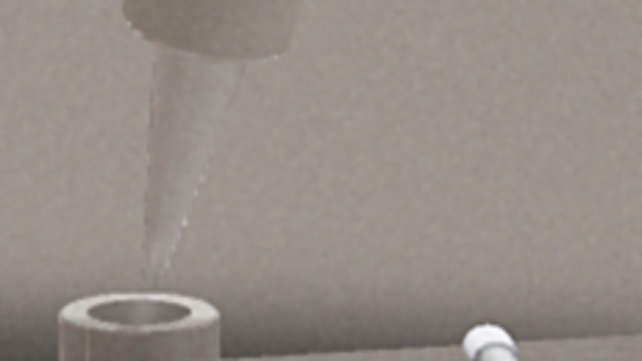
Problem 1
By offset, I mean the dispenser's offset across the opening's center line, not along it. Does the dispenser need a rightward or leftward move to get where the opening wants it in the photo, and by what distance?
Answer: Leftward, 1 mm
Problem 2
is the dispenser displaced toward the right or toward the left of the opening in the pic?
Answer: toward the right
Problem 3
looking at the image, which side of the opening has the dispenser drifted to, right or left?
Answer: right
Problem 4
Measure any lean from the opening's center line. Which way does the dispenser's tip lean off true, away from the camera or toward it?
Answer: Away
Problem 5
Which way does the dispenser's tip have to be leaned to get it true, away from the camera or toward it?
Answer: Toward
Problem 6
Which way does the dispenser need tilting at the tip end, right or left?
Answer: Right
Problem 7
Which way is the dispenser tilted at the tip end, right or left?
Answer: Left
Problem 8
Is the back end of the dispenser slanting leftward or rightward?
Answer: It slants rightward.
